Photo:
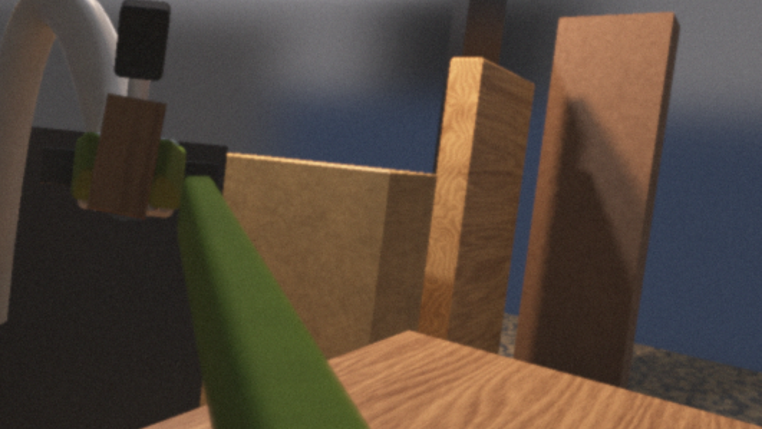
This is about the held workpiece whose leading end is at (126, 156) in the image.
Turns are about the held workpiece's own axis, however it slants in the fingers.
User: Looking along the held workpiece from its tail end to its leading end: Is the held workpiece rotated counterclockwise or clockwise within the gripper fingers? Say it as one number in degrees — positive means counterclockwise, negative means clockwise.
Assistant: +5
